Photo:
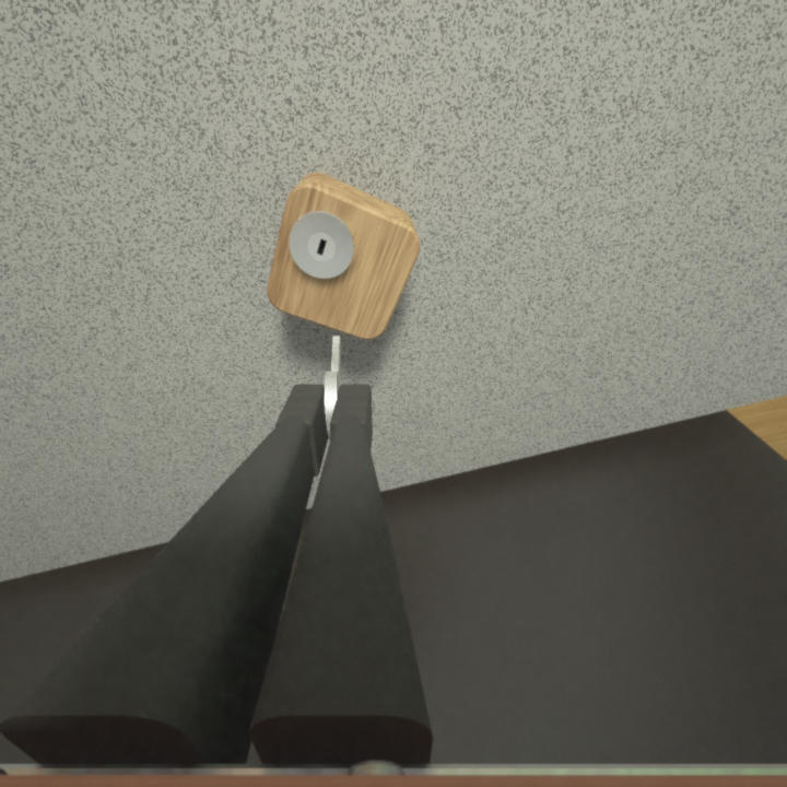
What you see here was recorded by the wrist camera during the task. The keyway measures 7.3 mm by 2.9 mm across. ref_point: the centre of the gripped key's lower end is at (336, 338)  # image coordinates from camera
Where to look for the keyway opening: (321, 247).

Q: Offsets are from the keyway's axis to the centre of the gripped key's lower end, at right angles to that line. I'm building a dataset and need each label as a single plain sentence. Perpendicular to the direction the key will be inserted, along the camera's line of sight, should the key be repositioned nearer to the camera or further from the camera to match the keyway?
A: It should be repositioned nearer to the camera.

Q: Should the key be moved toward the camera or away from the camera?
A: toward the camera

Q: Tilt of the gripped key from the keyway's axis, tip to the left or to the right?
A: Left

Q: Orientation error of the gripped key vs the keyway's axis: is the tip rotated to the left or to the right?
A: Left

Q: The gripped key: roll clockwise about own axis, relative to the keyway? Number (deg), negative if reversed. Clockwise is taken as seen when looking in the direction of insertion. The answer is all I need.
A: -22.6

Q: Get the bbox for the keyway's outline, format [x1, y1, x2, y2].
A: [316, 238, 326, 255]

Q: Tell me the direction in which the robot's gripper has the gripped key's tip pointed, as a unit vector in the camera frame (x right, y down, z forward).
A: [-0.10, -0.61, 0.79]

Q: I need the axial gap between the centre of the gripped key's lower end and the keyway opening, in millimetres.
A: 45.0

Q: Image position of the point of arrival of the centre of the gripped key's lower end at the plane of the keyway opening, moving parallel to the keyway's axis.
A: (342, 295)
